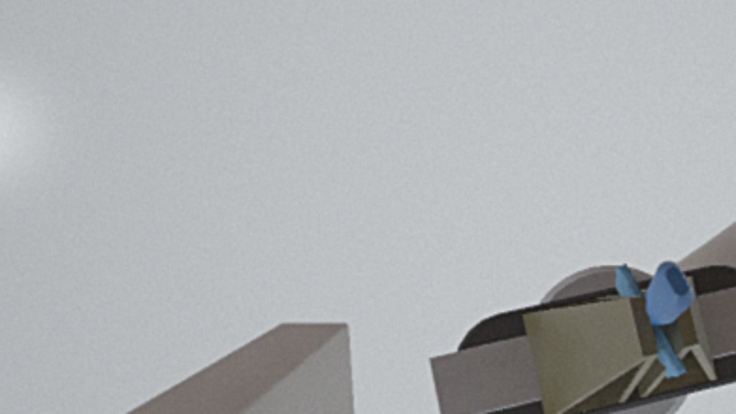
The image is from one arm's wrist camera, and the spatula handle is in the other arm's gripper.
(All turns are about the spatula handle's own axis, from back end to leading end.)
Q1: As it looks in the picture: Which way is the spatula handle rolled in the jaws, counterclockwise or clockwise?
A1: Counterclockwise
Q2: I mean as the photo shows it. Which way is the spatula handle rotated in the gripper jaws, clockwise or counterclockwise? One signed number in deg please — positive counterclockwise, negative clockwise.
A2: 16
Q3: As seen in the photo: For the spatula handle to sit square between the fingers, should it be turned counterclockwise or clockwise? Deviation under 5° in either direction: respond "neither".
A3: Clockwise
